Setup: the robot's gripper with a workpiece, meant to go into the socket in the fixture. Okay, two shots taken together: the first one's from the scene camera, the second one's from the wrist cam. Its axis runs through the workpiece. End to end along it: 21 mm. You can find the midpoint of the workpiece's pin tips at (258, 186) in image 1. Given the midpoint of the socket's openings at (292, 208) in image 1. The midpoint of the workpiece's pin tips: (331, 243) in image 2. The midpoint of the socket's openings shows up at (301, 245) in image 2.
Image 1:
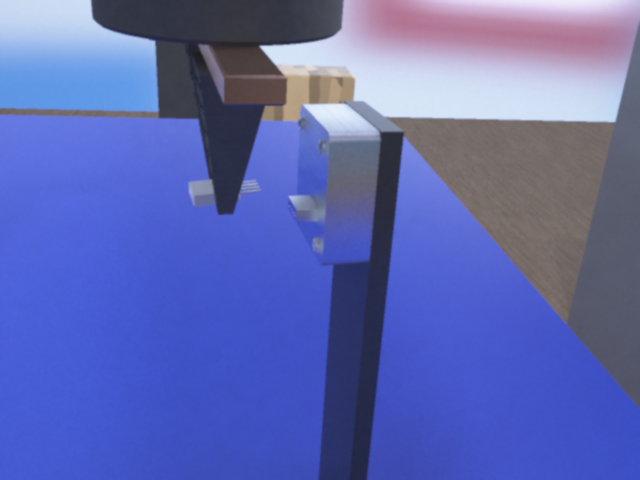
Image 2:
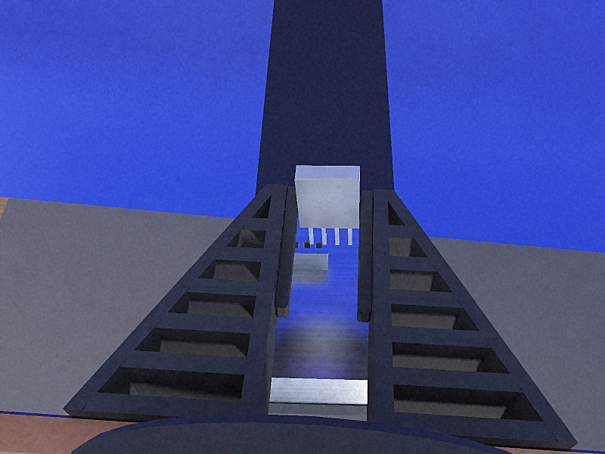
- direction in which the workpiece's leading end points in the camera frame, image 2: [0.06, 0.62, 0.78]
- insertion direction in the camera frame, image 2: [0.01, 0.57, 0.82]
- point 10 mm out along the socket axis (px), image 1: (259, 210)

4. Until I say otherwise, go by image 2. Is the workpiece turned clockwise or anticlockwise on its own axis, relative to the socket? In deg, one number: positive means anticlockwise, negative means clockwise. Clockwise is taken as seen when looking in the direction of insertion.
-2

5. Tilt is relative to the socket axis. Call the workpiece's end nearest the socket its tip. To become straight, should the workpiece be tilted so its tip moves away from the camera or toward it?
It should be tilted so its tip moves away from the camera.

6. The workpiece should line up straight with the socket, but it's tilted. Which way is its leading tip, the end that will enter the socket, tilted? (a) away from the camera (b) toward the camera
b
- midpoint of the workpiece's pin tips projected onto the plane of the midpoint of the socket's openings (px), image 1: (288, 185)

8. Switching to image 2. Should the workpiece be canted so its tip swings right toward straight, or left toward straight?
Left
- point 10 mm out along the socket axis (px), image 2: (300, 218)
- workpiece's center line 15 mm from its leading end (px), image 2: (328, 193)

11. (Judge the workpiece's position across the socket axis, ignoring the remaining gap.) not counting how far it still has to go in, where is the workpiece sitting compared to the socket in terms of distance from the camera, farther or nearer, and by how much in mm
nearer, 5.6 mm

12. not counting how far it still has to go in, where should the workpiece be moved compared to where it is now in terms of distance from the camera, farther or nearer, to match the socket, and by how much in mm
farther, 5.6 mm
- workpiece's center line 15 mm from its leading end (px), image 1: (209, 192)
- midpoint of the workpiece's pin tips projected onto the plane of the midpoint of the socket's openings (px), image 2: (329, 267)
